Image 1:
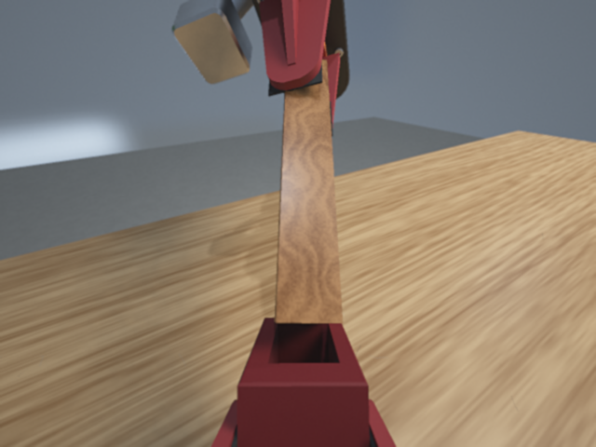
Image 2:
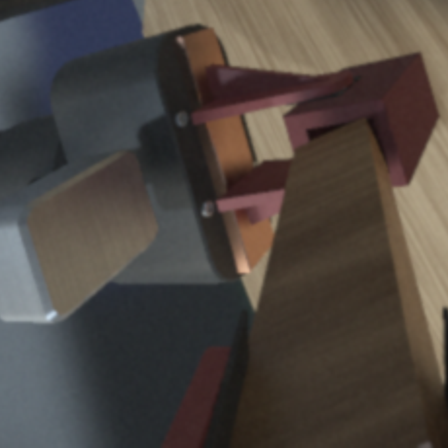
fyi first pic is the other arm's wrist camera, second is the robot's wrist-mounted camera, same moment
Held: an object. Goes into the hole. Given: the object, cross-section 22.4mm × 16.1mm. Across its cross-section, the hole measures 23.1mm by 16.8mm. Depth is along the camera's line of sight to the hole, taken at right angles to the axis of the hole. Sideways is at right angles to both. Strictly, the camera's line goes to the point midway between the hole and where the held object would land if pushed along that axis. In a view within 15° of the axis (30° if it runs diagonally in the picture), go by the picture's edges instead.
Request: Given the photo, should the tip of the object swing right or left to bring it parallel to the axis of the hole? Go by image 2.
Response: right
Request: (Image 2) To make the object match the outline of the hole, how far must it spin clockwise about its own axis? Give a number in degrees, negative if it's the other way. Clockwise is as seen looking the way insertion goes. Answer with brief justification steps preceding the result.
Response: Across its tip, its midline runs from (305, 173) to (376, 142)
Matched to the hole, that would run from (304, 168) to (377, 147)
So it's rolled about 7° counterclockwise
Final answer: 7
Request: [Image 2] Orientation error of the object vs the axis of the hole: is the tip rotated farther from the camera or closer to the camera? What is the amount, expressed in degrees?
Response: farther, 17°
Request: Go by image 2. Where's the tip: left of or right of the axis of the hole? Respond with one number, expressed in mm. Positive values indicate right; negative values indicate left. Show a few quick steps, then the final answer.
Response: Tip at (341, 157), hole at (346, 150)
Gap along the axis ≈ 4.7 mm
Pushed straight in, it lands at (346, 150)
Its miss has a component of 0.4 px right
Scale that way ≈ 3.43 px/mm
Offset = 0.4 / 3.43 = 0.1 mm
Final answer: 0.1
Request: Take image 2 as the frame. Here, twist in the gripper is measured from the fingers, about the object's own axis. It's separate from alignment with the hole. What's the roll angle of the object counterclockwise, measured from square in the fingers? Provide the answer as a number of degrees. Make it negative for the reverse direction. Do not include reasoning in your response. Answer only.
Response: 22
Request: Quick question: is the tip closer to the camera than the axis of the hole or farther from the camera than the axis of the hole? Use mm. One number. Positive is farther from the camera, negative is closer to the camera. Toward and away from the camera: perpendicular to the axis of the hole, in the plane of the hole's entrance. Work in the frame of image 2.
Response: 0.1
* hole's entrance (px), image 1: (303, 339)
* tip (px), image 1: (303, 322)
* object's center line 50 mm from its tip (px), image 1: (303, 173)
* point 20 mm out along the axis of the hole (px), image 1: (302, 268)
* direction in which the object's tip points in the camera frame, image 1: [-0.01, 0.92, -0.38]
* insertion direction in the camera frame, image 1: [0.01, 1.00, -0.01]
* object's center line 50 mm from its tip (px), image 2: (343, 259)
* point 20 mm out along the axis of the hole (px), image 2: (320, 183)
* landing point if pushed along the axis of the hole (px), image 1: (303, 339)
